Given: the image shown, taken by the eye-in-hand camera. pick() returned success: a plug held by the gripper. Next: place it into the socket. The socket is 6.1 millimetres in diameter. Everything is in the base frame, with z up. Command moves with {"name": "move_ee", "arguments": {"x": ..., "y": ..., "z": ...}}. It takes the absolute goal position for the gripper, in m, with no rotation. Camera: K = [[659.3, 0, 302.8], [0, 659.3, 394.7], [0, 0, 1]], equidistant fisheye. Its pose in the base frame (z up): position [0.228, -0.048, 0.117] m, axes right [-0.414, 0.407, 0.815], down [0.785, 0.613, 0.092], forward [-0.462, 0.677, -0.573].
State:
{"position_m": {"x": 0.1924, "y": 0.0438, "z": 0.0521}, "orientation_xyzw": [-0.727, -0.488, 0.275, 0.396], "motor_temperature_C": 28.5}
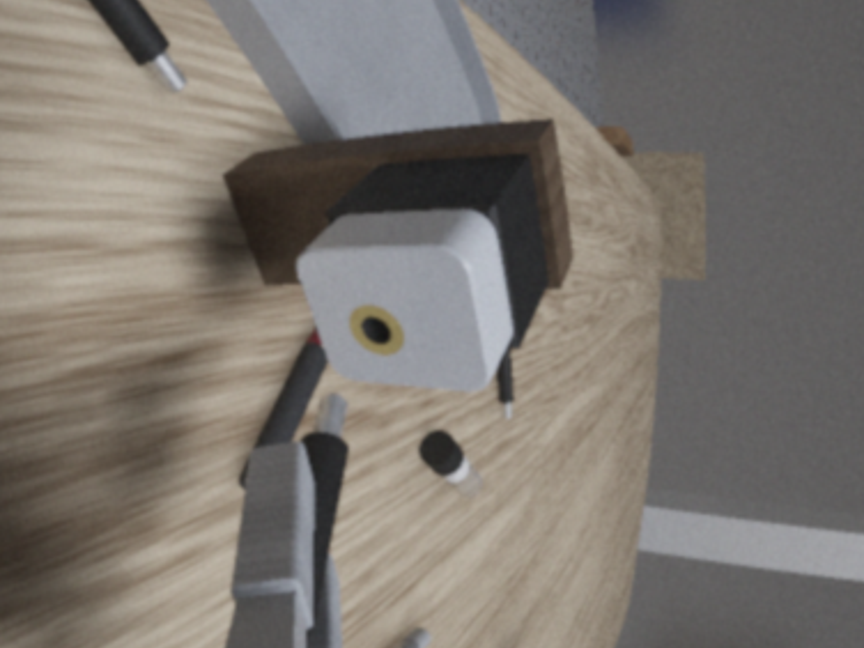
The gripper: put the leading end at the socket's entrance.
{"name": "move_ee", "arguments": {"x": 0.1852, "y": 0.0313, "z": 0.0632}}
